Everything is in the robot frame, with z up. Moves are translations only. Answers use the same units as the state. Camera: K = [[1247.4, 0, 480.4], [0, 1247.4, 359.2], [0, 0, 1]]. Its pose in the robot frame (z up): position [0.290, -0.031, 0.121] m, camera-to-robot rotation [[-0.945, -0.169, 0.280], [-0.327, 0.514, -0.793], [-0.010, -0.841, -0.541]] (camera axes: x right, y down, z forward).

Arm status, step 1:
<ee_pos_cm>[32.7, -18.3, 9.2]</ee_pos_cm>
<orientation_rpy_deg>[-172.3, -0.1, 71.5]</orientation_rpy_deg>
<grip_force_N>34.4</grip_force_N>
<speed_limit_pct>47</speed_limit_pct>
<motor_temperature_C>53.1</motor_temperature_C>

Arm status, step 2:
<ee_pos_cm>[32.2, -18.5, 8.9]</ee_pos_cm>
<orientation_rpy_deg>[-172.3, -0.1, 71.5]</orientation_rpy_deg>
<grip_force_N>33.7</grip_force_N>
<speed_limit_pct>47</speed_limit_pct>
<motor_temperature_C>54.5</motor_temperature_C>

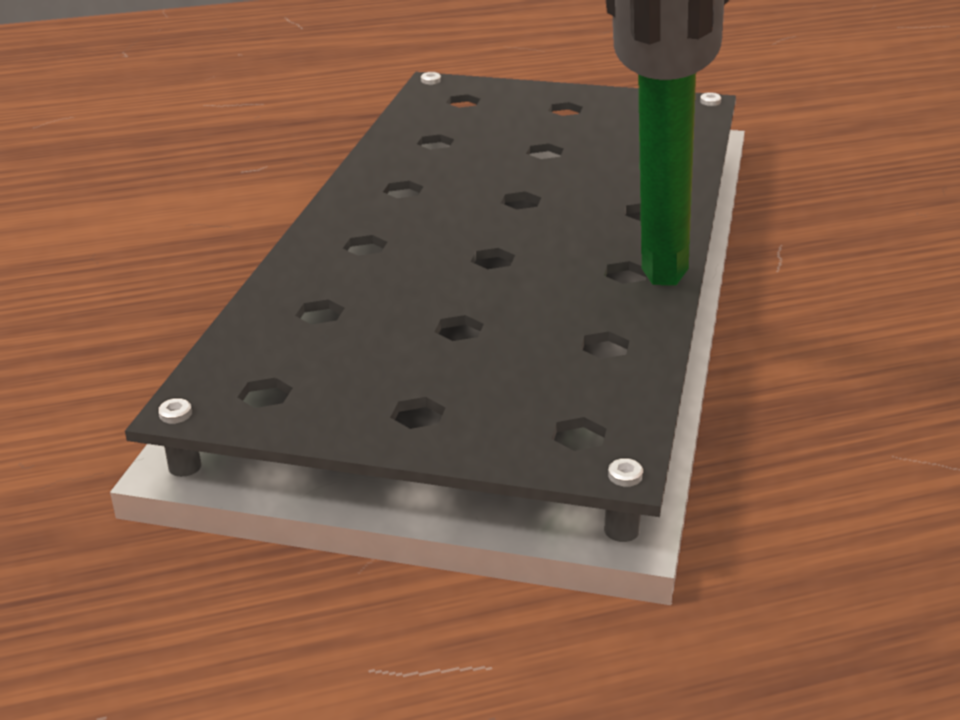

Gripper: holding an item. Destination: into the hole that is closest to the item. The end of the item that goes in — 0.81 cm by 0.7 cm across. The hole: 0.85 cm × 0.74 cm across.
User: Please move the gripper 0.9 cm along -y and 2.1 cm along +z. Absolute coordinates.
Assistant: [32.2, -19.4, 11.0]
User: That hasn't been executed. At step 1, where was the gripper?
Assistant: [32.7, -18.3, 9.2]
